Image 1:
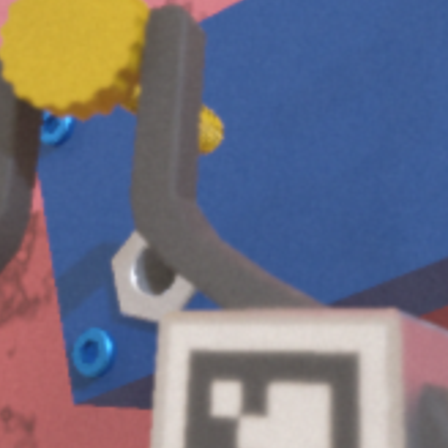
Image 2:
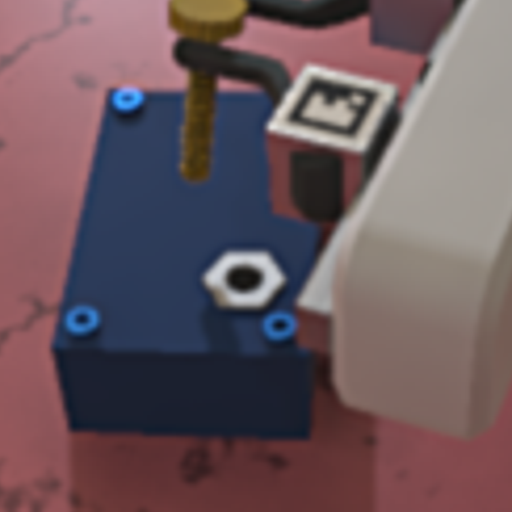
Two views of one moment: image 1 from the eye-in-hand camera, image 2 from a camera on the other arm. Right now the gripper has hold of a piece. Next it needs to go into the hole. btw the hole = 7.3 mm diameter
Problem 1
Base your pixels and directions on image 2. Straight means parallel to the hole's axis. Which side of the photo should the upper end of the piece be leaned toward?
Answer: The left.
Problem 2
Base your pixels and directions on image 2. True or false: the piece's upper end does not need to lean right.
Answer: true
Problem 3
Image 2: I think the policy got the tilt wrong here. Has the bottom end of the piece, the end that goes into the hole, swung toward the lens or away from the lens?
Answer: toward
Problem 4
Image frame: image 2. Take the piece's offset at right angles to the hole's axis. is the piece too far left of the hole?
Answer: yes
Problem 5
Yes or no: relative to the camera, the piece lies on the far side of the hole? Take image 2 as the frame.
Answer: Yes
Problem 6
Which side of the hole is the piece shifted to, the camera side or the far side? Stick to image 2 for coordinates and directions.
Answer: The far side, 18.7 mm.
